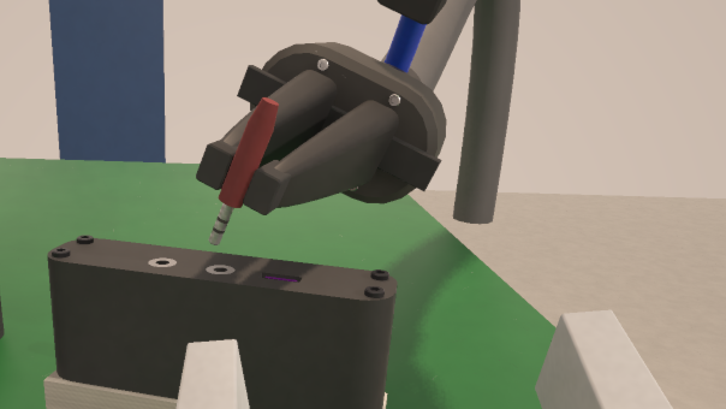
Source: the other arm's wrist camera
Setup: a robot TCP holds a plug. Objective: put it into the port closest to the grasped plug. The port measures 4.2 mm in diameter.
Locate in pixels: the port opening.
(220, 269)

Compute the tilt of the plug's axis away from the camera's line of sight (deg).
66°

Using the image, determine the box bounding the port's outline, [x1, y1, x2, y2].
[213, 267, 227, 272]

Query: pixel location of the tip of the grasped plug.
(213, 243)

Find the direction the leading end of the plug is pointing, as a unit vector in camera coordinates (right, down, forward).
[-0.38, 0.81, 0.45]

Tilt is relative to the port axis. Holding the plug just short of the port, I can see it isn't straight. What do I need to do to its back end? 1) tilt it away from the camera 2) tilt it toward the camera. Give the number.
1

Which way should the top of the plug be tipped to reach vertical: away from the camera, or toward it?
away

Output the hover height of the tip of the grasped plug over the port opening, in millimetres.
7.9 mm

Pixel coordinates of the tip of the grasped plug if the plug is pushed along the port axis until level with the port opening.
(213, 268)
